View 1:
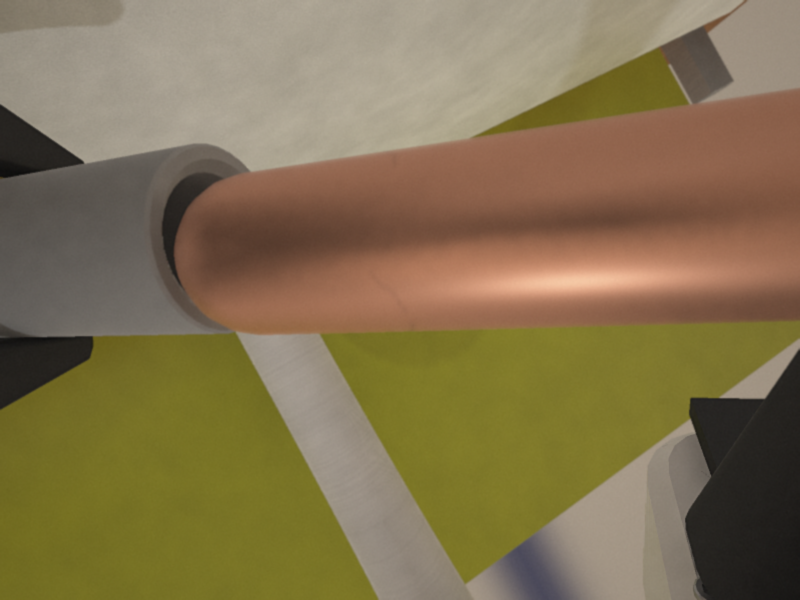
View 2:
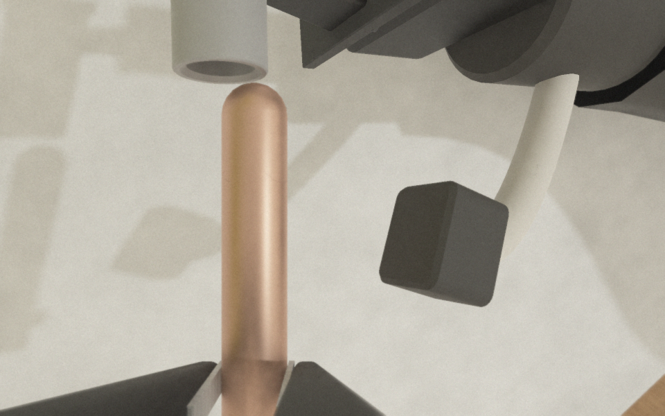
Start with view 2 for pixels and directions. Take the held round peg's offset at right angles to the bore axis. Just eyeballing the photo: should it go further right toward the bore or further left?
It should go further left.

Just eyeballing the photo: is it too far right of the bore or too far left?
It's too far right.
